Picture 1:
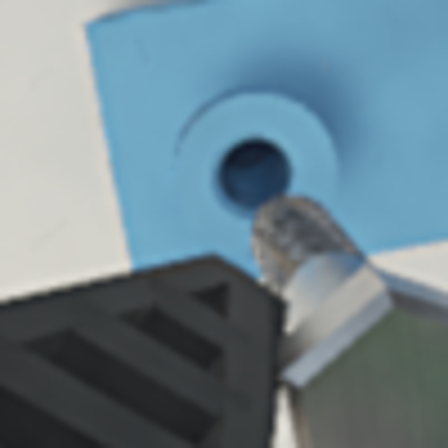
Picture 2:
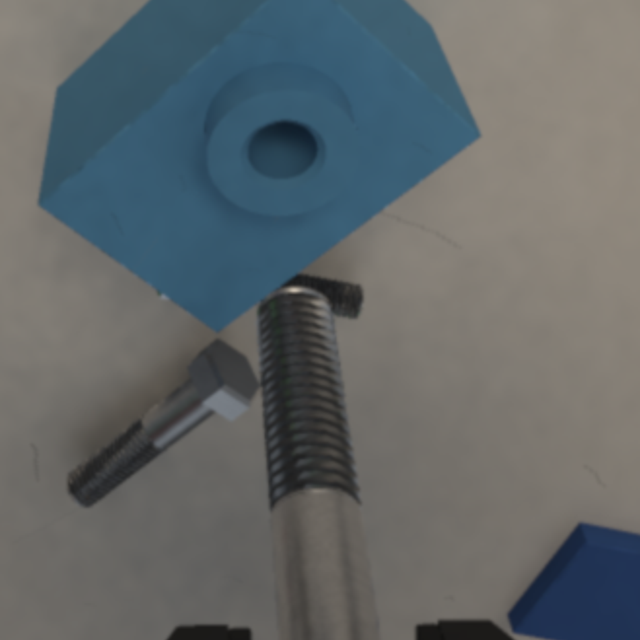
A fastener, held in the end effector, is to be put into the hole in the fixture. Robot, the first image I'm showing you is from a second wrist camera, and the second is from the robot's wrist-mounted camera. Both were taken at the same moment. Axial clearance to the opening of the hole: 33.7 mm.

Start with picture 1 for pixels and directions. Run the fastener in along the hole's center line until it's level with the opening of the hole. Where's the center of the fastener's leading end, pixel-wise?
[269, 179]
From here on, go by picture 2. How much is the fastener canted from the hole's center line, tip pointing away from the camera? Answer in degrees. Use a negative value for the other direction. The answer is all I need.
-2
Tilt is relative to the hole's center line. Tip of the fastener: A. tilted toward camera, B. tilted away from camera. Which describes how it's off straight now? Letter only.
A
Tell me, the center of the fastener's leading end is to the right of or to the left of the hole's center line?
left
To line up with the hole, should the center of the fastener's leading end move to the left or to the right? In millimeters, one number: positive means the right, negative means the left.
+1.9
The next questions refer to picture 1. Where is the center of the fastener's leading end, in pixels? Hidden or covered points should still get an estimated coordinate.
[291, 234]
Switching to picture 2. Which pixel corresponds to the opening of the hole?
[283, 155]
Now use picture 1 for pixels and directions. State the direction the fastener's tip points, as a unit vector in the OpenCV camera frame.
[-0.30, -0.31, 0.90]
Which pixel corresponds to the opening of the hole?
[255, 175]
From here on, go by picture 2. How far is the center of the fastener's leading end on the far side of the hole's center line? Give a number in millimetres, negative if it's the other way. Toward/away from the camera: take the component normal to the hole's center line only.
+0.4
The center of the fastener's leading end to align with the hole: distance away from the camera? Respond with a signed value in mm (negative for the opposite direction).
-0.4
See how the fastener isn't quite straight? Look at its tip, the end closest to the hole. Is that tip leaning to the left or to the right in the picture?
Right
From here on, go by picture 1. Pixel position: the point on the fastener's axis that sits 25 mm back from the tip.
[328, 292]
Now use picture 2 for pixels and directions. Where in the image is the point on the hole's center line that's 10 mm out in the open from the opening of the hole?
[289, 194]
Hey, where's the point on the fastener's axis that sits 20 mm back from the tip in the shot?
[308, 443]
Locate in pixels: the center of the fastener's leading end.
[293, 312]
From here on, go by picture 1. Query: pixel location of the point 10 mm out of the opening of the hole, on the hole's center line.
[260, 189]
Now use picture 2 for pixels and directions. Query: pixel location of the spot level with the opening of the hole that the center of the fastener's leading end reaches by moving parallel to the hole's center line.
[271, 159]
